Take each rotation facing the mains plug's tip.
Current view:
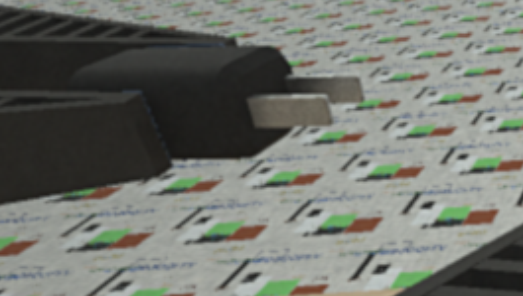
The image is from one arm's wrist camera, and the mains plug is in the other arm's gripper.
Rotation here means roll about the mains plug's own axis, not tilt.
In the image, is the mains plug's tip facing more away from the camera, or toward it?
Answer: toward

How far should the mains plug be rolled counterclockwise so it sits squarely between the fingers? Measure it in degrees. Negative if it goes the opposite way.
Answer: 5
